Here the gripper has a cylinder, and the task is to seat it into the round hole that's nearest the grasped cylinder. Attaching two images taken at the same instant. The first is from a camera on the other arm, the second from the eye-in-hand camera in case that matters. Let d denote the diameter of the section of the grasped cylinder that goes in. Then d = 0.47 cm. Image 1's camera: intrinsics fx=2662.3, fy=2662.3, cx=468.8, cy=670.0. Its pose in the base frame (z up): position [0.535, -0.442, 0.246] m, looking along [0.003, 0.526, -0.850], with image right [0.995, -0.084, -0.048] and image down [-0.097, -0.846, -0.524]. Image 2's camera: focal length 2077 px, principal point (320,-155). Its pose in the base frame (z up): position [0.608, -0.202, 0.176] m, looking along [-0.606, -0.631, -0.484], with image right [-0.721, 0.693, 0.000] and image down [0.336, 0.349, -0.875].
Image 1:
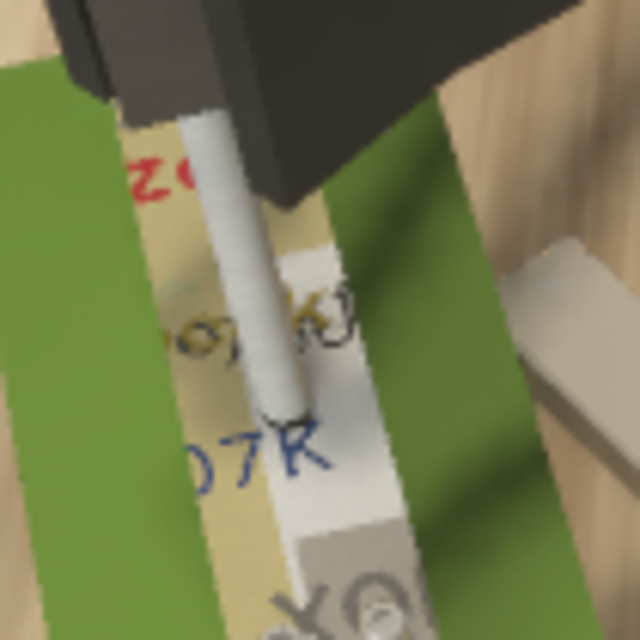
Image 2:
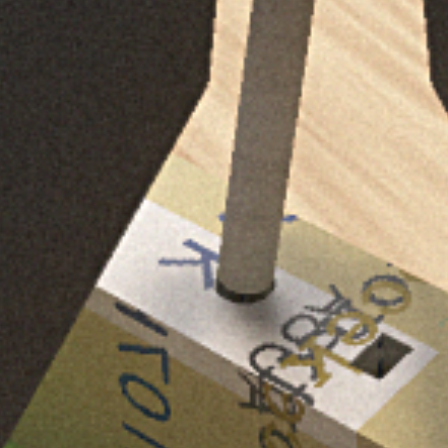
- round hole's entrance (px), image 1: (288,408)
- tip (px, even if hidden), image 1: (287,406)
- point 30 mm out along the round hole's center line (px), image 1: (246,171)
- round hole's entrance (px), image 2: (244,283)
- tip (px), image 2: (244,279)
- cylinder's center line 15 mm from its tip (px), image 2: (265,133)
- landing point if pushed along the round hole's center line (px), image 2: (244,282)
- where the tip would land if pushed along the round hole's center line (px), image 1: (287,409)
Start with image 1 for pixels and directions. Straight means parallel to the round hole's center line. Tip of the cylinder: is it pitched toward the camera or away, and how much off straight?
Toward, 6.0°
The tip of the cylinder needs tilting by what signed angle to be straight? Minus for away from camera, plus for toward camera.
-6.0°
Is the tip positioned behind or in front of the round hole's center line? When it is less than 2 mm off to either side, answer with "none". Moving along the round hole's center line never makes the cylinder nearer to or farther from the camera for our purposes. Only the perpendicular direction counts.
none
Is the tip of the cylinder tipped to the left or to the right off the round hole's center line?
right
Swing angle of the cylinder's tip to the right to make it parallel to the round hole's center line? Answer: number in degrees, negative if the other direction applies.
-3.8
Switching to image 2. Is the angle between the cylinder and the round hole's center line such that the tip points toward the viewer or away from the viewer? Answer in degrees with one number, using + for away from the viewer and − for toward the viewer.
1.4
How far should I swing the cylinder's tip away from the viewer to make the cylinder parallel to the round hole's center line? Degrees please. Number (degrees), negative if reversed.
-1.4
